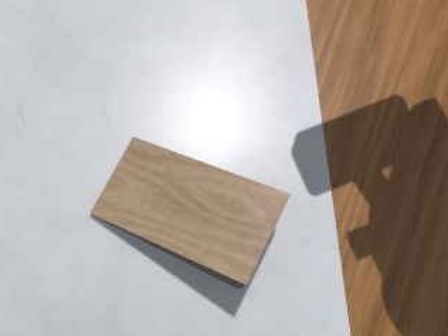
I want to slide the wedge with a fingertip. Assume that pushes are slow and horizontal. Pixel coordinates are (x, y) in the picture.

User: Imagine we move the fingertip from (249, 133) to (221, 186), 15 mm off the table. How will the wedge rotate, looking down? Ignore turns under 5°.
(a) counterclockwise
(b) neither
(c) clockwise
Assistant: b
